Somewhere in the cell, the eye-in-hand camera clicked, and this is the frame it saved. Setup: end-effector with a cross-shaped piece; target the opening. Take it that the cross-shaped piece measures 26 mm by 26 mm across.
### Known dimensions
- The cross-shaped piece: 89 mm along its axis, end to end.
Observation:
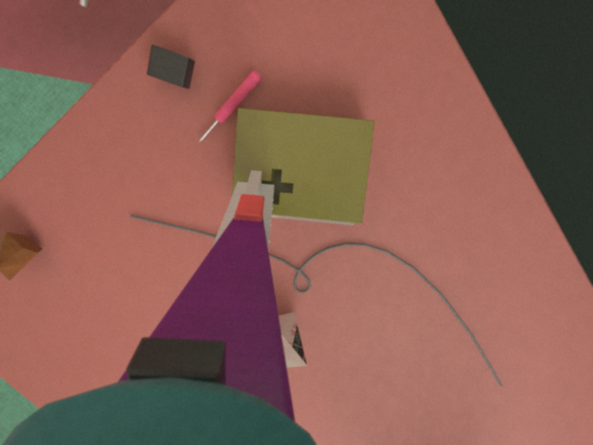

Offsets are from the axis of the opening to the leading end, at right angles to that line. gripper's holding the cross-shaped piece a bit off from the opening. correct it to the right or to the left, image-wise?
to the right
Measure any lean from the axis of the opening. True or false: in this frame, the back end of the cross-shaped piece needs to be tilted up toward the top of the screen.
True
